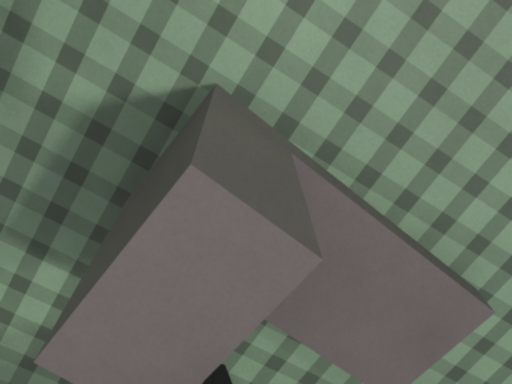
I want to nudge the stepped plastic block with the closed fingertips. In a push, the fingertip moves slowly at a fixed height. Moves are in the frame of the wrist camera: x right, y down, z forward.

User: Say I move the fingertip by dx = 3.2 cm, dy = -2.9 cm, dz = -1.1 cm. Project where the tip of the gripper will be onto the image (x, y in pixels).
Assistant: (313, 291)

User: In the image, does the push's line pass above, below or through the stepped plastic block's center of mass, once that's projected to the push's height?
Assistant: Below it

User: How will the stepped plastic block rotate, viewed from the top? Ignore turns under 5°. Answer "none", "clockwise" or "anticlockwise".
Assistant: anticlockwise
